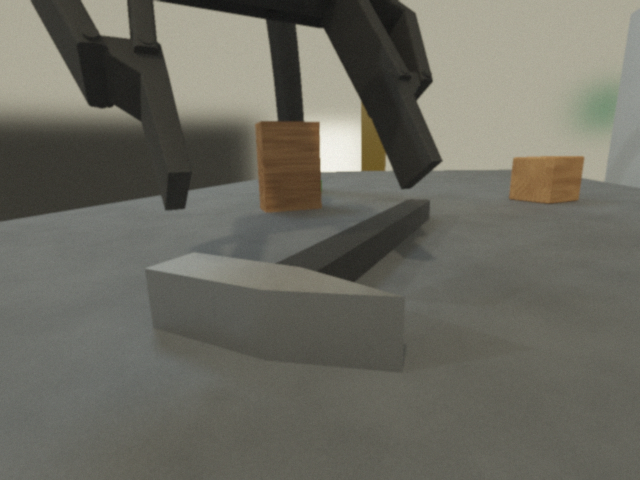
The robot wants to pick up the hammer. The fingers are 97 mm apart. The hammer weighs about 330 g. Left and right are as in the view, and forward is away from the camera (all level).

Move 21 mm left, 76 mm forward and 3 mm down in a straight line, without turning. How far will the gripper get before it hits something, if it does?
All the way
